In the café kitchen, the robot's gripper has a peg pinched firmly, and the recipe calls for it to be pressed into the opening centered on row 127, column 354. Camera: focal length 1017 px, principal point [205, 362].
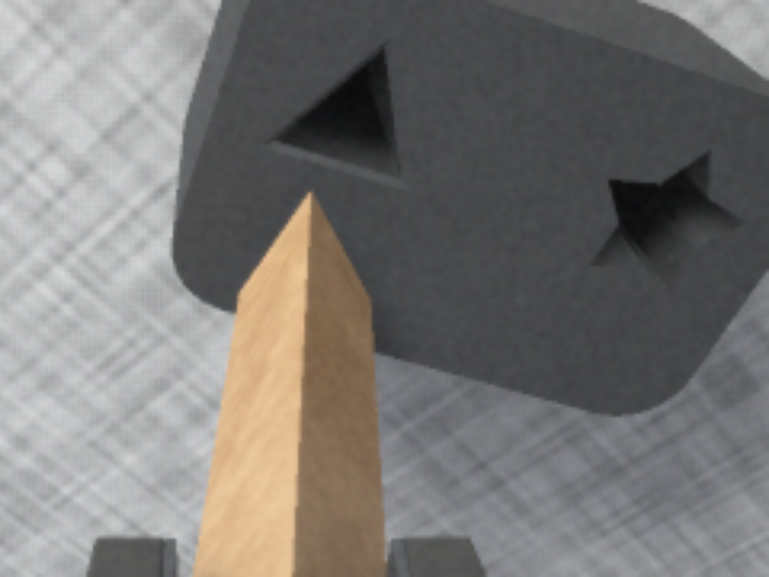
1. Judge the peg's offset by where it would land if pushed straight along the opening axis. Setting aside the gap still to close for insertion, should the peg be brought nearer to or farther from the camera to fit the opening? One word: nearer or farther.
nearer
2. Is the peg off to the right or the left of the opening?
It's off to the left.
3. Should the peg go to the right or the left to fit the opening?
It should go to the right.
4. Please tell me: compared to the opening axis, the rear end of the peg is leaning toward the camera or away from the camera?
Toward
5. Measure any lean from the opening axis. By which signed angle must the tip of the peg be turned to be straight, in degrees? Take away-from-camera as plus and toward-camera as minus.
-3°
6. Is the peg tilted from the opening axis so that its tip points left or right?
Right
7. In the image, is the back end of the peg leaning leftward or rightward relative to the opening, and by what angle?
Leftward, 4°
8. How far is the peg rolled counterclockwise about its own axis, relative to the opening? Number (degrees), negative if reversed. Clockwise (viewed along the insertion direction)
17
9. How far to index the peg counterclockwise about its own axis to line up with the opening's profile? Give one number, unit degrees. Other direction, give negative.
-17
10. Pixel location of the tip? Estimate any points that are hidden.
[306, 262]
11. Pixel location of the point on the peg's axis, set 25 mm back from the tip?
[302, 348]
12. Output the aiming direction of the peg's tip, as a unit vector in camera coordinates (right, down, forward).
[0.11, -0.53, 0.84]
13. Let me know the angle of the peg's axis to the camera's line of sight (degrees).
26
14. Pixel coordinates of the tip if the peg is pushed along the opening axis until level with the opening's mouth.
[303, 240]
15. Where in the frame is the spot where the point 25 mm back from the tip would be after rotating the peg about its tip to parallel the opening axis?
[319, 354]
